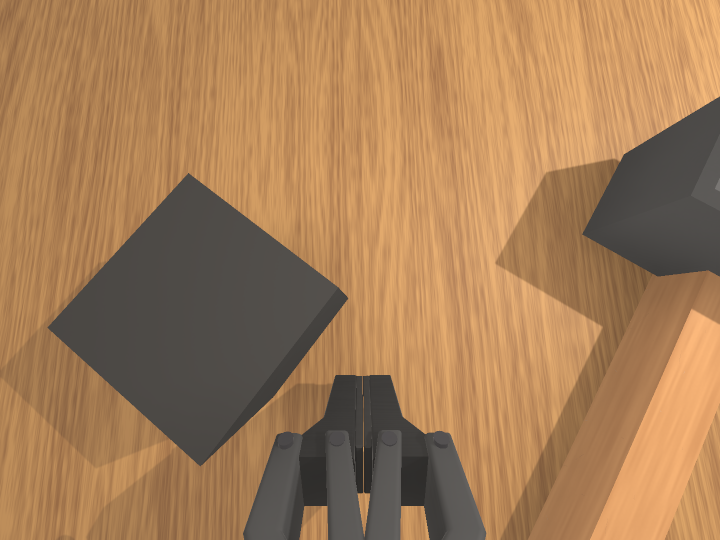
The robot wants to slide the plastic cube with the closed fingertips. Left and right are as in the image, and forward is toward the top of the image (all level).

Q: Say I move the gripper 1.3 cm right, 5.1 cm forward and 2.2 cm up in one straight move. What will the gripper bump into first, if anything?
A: The plastic cube

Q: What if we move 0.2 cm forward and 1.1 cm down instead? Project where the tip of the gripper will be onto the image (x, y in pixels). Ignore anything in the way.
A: [362, 384]

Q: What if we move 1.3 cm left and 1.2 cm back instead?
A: [332, 426]
